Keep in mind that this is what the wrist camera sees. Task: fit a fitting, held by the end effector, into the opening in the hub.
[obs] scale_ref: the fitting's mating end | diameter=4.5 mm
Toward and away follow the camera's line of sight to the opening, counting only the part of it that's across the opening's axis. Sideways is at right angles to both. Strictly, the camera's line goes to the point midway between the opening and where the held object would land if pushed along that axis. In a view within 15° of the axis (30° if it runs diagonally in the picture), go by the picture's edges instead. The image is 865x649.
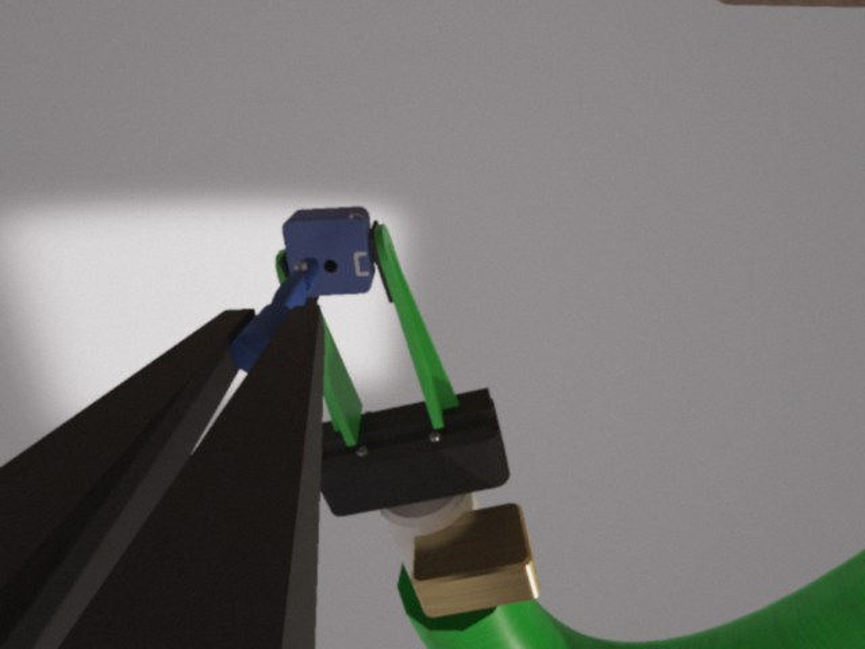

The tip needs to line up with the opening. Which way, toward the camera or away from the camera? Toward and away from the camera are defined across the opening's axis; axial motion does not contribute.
away

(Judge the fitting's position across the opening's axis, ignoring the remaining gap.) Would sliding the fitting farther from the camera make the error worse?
No
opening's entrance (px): (330, 266)
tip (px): (312, 263)
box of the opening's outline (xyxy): [323, 259, 337, 272]
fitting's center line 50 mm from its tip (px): (271, 329)
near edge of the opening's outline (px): (333, 260)
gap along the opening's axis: 8.0 mm
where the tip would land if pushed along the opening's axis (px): (317, 255)
